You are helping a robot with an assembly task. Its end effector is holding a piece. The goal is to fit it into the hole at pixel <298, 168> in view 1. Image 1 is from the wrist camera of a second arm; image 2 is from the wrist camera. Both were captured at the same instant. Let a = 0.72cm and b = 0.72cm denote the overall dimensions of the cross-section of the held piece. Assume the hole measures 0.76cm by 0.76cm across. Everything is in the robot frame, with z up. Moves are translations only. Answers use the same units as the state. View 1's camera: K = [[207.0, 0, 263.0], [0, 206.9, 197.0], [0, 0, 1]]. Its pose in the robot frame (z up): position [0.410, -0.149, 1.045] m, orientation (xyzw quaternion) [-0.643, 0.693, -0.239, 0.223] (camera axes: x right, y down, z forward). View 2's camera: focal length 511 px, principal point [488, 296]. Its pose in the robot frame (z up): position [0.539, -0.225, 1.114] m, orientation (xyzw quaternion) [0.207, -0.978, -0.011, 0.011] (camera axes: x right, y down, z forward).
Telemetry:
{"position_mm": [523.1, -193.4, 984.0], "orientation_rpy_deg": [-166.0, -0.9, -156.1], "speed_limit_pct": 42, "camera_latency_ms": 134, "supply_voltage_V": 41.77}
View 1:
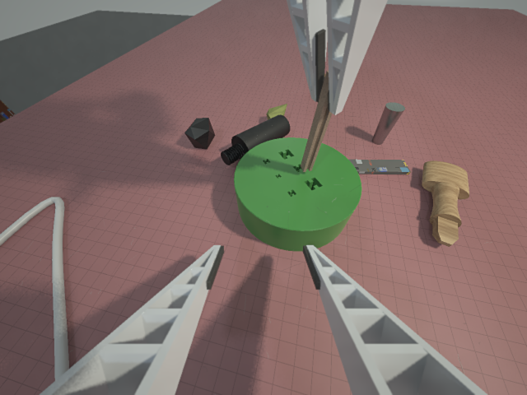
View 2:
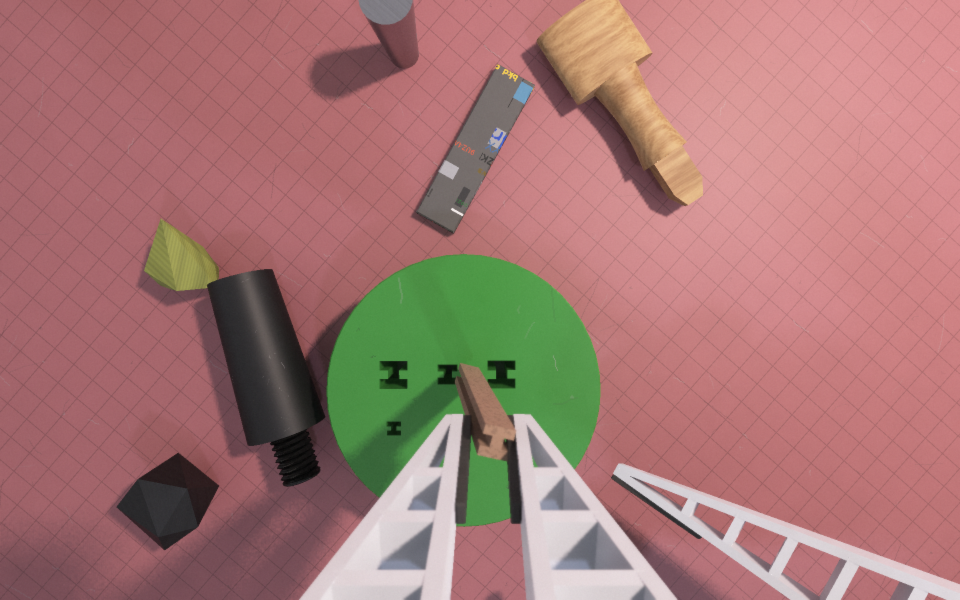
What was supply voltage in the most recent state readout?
41.77 V
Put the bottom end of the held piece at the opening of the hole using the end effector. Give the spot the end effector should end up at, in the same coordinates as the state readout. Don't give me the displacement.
[529.4, -189.5, 978.2]
